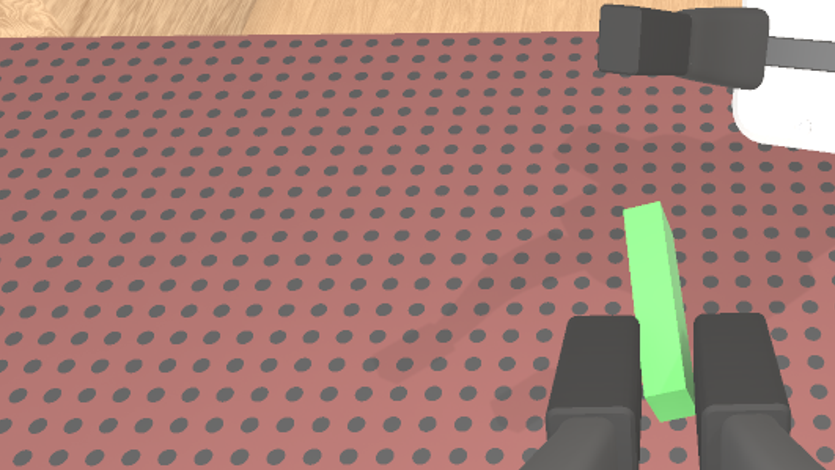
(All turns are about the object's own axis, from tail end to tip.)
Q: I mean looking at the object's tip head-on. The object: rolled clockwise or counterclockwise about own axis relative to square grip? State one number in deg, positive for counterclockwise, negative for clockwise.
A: -12.6
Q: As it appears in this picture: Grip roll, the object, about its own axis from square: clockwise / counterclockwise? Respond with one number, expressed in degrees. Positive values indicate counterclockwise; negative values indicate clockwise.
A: +12.6
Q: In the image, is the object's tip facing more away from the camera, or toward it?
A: away
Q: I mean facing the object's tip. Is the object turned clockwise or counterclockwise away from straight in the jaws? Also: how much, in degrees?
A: clockwise, 12.6 degrees
